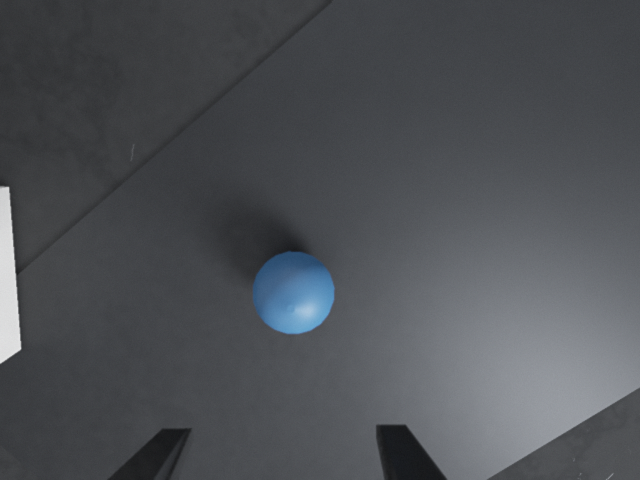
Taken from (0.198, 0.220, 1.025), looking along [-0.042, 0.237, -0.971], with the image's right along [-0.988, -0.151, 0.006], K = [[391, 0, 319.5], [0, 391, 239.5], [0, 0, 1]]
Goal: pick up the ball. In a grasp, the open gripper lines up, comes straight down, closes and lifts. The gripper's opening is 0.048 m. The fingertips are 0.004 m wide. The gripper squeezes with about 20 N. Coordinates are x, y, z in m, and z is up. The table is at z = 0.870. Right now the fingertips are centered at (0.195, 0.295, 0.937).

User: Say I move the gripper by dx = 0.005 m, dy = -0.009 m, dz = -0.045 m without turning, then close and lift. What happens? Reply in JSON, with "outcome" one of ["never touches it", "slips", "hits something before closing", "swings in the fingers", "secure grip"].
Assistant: {"outcome": "slips"}

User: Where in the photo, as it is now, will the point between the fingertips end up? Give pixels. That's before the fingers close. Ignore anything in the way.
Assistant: (284, 323)
